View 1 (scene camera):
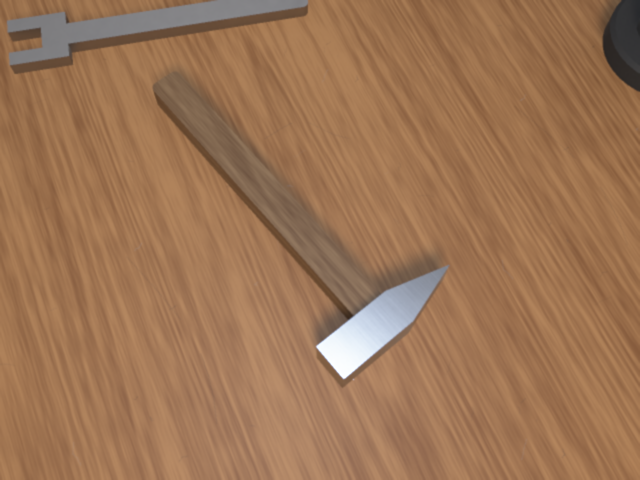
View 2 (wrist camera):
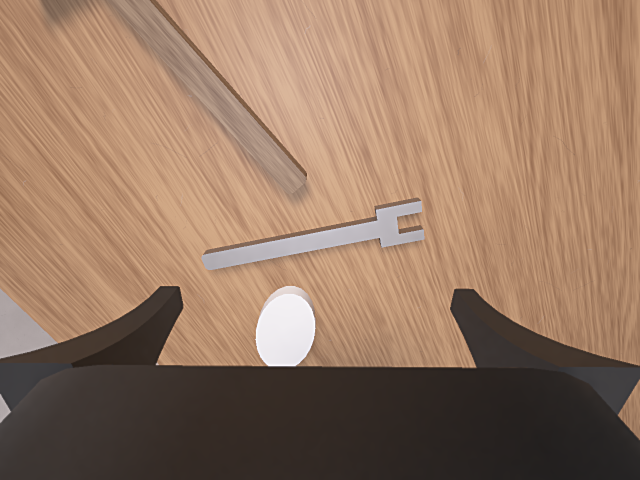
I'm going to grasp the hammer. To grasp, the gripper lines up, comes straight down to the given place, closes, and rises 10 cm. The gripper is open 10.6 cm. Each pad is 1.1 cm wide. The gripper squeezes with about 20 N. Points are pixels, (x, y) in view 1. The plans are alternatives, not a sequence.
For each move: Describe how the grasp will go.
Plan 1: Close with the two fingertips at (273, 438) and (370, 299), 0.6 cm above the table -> A finger hits the hammer on the way in.
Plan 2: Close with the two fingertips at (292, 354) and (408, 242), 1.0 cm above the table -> It's held firmly, and lifts cleanly.
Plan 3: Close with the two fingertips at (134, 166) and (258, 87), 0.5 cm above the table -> It swings in the fingers, since they grip too far from its center of mass.
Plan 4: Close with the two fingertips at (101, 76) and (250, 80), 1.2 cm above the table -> It slips out as the fingers close.
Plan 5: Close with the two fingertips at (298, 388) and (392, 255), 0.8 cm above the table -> It's held firmly, and lifts cleanly.
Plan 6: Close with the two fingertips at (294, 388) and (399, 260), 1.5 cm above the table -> It's held firmly, and lifts cleanly.
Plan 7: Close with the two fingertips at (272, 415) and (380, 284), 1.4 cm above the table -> It's held firmly, and lifts cleanly.
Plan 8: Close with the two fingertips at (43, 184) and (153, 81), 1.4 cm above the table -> A finger hits the hammer on the way in.
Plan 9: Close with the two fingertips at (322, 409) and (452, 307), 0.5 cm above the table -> It slips out as the fingers close.
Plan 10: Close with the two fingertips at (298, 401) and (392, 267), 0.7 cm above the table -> It's held firmly, and lifts cleanly.
